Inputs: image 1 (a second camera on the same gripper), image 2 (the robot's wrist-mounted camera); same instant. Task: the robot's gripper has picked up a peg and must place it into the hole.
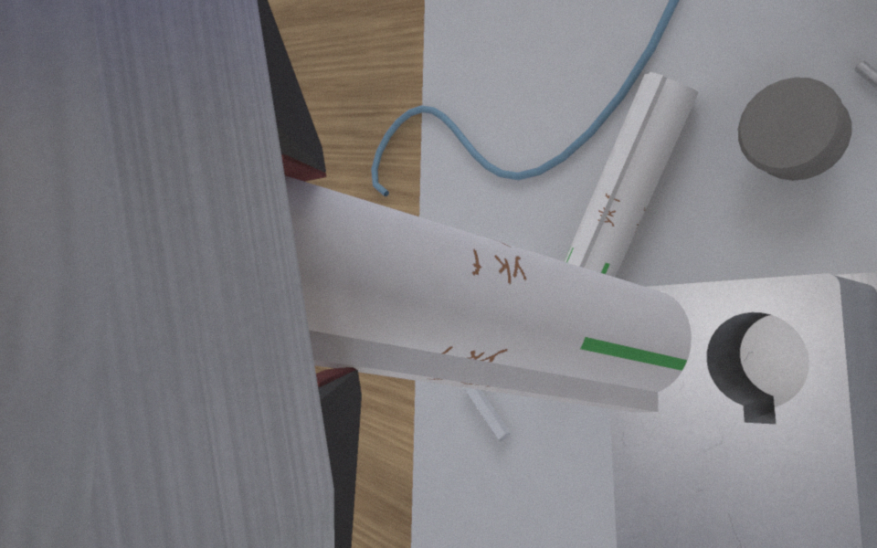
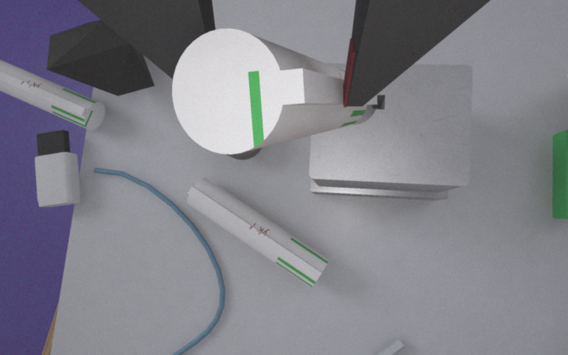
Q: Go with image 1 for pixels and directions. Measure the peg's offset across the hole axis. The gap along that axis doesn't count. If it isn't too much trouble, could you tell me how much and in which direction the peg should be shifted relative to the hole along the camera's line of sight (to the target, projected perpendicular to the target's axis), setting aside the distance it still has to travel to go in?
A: 9 mm toward the camera
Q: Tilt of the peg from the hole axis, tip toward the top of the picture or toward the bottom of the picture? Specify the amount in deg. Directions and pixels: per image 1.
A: 12° down
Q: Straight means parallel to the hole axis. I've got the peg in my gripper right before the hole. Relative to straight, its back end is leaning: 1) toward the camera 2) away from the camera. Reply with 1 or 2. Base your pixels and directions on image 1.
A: 2
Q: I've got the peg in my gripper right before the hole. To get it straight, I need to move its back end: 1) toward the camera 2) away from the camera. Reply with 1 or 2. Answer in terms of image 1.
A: 1
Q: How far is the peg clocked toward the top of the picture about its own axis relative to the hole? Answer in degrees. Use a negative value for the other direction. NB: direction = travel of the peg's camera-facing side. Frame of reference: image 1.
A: 4
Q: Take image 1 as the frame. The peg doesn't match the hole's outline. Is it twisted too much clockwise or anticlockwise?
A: anticlockwise
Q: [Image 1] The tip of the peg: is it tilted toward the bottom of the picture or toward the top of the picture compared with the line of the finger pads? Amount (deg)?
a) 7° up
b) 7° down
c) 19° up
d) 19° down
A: d
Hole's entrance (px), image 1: (755, 360)
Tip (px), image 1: (645, 341)
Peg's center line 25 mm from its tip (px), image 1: (555, 320)
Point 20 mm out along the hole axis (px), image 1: (728, 364)
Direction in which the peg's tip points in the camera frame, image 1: [0.81, 0.21, 0.54]
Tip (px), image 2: (340, 99)
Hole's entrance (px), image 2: (353, 101)
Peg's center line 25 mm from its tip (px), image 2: (325, 98)
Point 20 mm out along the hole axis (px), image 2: (354, 89)
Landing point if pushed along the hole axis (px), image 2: (341, 121)
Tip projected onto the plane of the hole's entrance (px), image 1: (710, 338)
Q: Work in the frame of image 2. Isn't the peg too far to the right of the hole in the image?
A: No
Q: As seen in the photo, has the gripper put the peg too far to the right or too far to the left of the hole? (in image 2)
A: It has put it too far to the left.
